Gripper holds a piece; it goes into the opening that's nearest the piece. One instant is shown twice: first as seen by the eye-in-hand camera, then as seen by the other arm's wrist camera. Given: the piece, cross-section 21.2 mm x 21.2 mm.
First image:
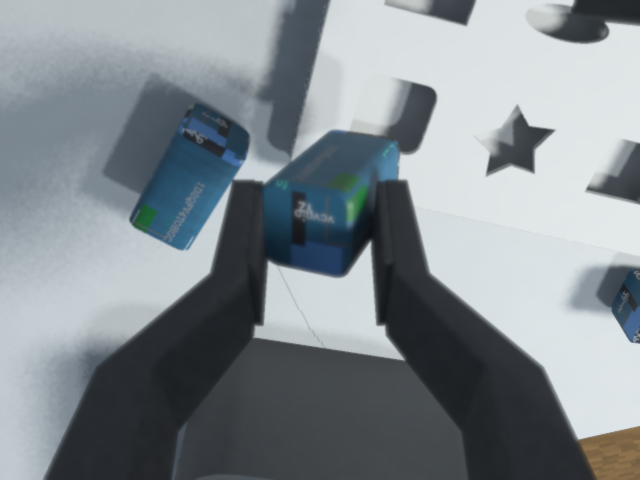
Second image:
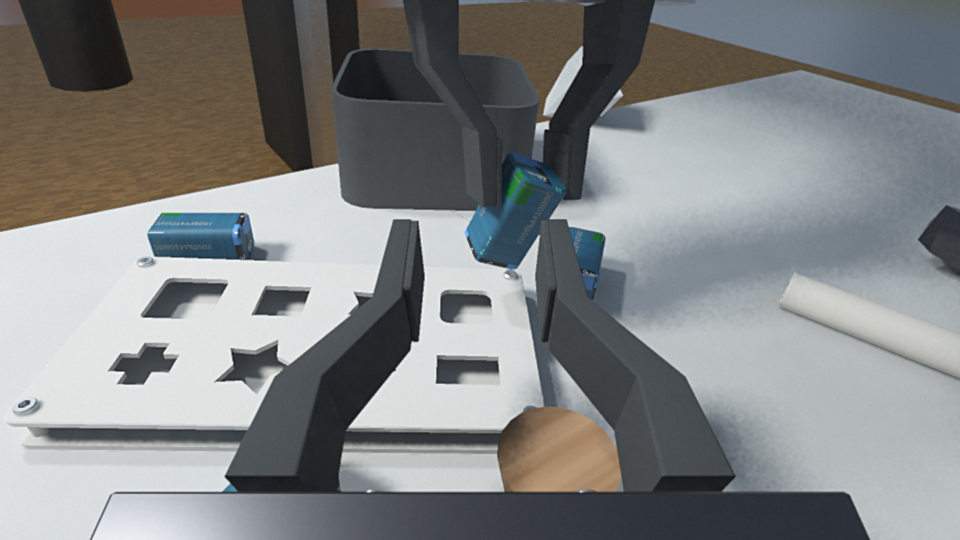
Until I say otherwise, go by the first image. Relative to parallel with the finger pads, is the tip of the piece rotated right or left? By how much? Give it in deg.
21° right
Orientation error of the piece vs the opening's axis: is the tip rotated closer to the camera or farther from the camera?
farther
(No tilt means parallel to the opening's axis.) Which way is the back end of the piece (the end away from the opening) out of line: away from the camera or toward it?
Toward it
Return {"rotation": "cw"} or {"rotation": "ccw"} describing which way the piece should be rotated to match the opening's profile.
{"rotation": "cw"}
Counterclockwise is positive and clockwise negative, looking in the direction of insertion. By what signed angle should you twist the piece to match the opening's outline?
-14°
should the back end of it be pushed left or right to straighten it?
right
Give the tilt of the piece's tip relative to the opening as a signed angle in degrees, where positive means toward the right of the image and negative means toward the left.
+19°
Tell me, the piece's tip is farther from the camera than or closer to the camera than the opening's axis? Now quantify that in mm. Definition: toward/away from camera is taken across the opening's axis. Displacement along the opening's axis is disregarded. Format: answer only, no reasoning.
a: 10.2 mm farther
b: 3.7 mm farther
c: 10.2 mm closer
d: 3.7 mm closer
b
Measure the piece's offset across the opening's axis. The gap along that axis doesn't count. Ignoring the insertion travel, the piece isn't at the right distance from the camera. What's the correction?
Bring it closer to the camera.
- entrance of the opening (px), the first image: (392, 116)
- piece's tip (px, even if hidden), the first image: (361, 169)
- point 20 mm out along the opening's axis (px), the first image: (400, 144)
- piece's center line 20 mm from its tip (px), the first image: (335, 197)
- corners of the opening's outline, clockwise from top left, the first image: (366, 70), (441, 89), (416, 158), (345, 141)
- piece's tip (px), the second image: (489, 251)
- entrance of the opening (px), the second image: (466, 306)
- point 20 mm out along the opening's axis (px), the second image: (469, 267)
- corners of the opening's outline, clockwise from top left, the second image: (440, 289), (491, 290), (494, 324), (439, 323)
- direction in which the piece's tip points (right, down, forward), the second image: [-0.44, 0.74, 0.51]
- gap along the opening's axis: 22.7 mm
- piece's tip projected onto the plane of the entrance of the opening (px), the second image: (485, 294)
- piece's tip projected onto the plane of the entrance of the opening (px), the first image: (356, 135)
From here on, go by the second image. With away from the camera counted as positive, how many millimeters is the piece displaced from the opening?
9.1 mm
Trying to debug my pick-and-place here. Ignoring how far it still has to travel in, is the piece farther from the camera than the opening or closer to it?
Farther
